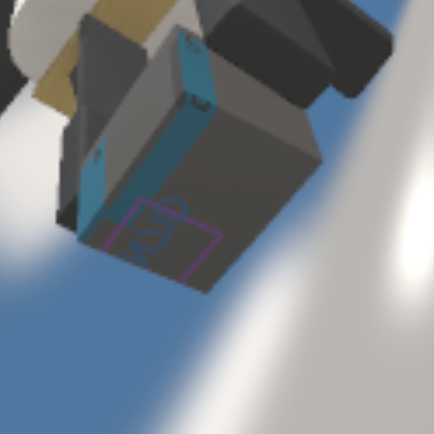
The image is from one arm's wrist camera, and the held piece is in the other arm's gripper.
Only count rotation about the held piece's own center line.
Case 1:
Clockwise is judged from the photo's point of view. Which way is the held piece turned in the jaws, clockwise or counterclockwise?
Counterclockwise
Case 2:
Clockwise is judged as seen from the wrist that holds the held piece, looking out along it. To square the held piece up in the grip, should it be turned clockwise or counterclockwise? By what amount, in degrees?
Counterclockwise, 5°
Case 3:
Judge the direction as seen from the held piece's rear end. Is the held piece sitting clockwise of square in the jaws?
Yes
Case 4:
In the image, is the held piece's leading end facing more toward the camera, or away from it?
Toward
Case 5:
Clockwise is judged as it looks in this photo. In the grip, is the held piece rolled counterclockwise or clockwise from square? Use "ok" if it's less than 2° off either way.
Counterclockwise
